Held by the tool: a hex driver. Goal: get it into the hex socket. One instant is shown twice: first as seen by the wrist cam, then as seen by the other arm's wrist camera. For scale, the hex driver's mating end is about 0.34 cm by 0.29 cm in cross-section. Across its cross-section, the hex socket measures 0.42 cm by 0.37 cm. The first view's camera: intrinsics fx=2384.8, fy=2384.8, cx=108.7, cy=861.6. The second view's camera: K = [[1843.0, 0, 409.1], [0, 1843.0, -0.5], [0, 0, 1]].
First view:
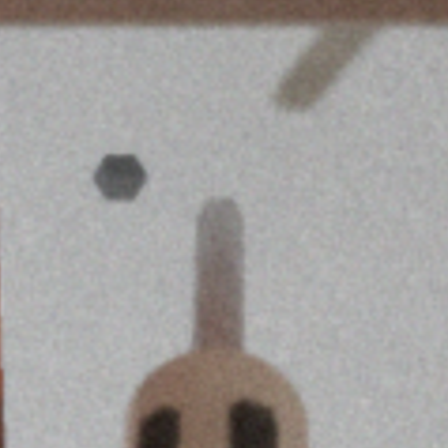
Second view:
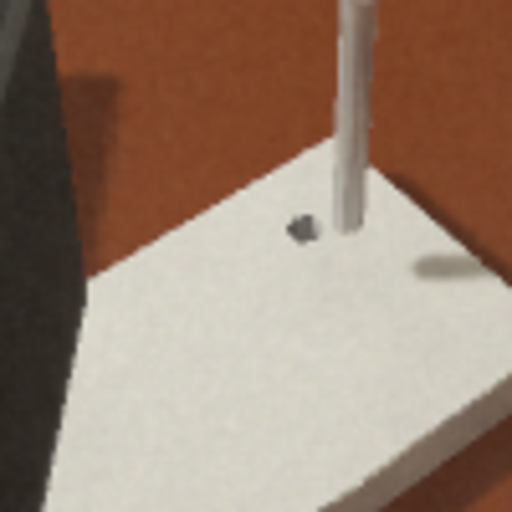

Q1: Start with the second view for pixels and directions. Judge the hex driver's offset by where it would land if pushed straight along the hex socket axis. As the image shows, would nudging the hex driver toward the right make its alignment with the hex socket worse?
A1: Yes

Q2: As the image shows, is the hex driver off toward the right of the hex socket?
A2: Yes

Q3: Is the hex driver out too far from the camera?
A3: No

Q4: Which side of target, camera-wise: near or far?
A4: Near.

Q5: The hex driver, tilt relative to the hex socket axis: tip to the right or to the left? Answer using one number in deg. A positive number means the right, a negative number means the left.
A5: -3

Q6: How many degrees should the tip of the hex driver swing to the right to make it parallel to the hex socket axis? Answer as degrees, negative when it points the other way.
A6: 3

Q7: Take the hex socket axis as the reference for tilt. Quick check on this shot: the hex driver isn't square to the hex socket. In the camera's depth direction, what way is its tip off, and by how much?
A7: Toward the camera, 5°

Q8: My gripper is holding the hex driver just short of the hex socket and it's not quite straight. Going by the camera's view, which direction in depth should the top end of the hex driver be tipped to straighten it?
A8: Toward the camera
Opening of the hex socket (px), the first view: (120, 177)
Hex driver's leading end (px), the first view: (220, 216)
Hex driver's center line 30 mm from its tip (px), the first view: (216, 409)
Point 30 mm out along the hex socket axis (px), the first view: (121, 398)
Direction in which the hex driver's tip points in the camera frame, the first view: [0.05, -0.60, 0.80]
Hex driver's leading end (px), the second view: (347, 225)
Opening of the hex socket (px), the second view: (304, 228)
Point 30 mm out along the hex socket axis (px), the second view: (297, 22)
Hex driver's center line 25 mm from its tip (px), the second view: (357, 31)
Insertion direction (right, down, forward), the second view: [-0.01, 0.75, 0.67]
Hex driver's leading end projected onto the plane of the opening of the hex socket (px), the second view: (348, 266)
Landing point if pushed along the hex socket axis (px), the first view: (217, 173)

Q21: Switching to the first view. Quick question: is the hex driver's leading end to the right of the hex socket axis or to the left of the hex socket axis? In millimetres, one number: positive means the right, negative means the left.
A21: 7.0

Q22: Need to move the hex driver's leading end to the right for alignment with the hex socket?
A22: No
